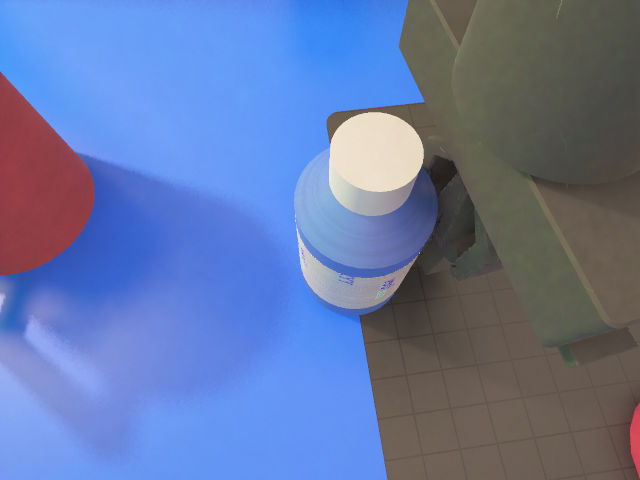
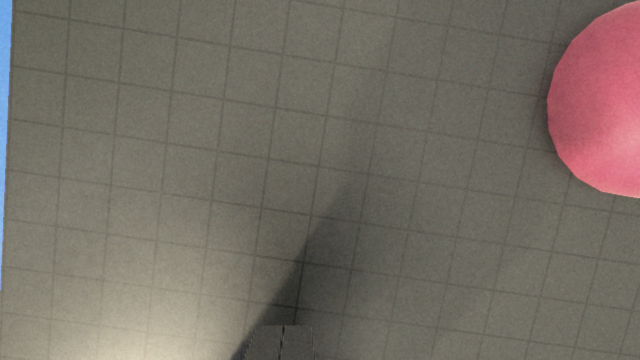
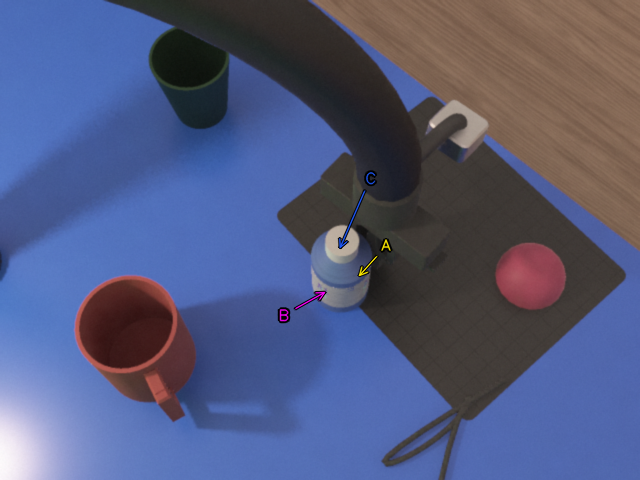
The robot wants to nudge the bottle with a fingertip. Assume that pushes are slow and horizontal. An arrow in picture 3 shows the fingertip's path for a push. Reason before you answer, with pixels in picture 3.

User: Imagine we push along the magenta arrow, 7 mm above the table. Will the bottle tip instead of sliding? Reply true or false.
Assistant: Center of mass: (340, 268)
Path: (295, 308) to (324, 292)
The push is 7 mm up, and the edge of the base is 26 mm past the center of mass.
Tipping takes table friction over about 3.7, and most tables have less.
Answer: false
